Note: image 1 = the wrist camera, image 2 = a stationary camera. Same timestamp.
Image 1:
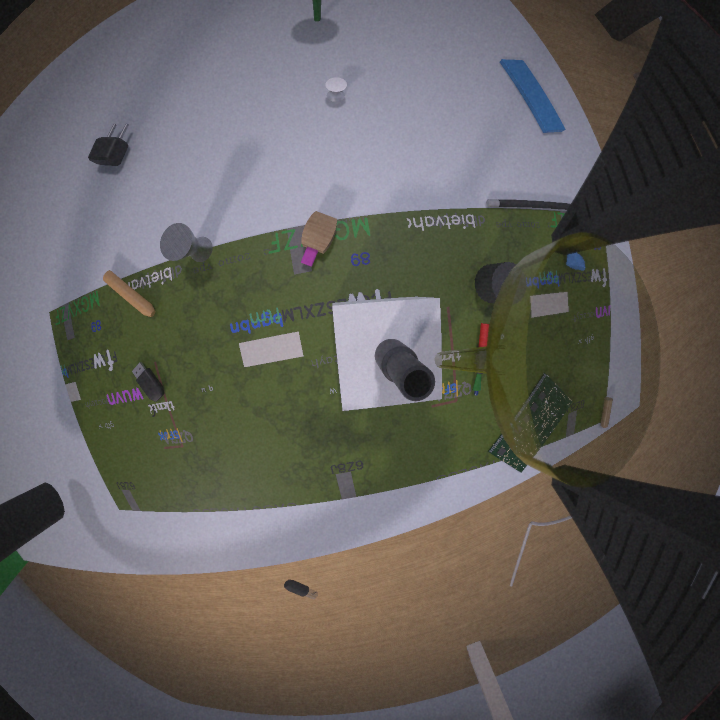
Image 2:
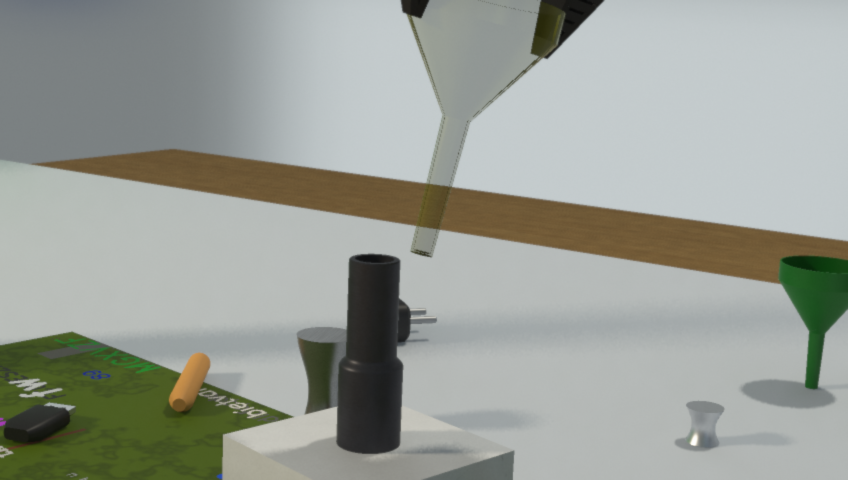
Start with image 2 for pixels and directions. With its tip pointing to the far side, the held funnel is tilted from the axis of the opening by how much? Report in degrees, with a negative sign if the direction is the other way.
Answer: -5
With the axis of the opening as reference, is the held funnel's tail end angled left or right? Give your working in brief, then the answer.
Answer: Tip at (421, 254)
50 mm back along its center line: (461, 100)
If it were straight, that would be at (428, 95)
The difference has a component of 33.7 px right
At about 3.22 px/mm, that's 33.7 / 3.22 = 10.5 mm
Its tail end leans asin(10.5 / 50) = 12° that way, so its tip points left
So: right
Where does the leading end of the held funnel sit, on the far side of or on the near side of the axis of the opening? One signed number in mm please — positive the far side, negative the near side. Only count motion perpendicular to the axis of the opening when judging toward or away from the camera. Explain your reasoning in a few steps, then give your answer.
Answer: Image 2: tip at (421, 254), opening at (374, 258)
Image 1: tip at (442, 360), opening at (417, 383)
Let g be the gap along the axis, d the offset away from image 2's camera, and s the offset to the right in image 2
s ≈ 14.6 mm
In image 2 it looks 2.0 mm out along the axis: 0.98 g + 0.21 d = 2.0
In image 1 it looks -0.2 mm out along the axis: 0.4 g - 0.9 d - 0.15 s = -0.2
Solving: g = 2.3 mm, d = -1.2 mm
So: -1.2
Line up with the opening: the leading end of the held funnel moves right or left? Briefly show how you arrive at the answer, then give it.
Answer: Tip at (421, 254), opening at (374, 258)
Gap along the axis ≈ 2.3 mm
Pushed straight in, it lands at (420, 261)
Its miss has a component of 46.2 px right
Scale that way ≈ 3.16 px/mm
Offset = 46.2 / 3.16 = 14.6 mm
So: left
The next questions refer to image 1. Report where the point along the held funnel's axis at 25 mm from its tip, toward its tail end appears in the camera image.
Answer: (471, 360)
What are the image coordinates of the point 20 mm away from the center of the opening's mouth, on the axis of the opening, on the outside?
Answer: (432, 399)
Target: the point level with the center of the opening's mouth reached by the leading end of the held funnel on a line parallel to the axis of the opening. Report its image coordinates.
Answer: (440, 358)
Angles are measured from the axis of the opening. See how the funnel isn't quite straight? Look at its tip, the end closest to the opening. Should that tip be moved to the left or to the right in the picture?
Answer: Right
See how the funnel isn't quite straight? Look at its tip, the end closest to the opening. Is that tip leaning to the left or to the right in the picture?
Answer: Left
